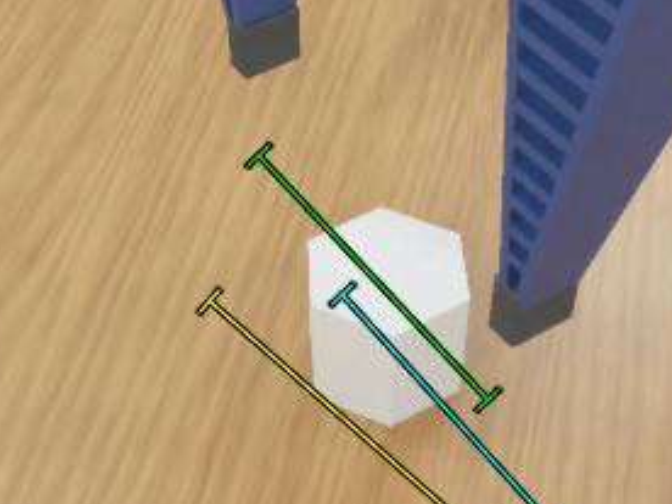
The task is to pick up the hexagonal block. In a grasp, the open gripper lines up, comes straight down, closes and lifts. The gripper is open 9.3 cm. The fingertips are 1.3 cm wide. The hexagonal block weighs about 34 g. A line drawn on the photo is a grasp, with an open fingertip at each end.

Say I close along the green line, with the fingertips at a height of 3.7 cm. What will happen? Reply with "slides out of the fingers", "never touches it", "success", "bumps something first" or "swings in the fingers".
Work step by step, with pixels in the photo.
Open fingertips: (258, 155) and (488, 399)
Way in: clear.
Between the pads: nothing. They close 0.4 cm short of it.
Answer: never touches it
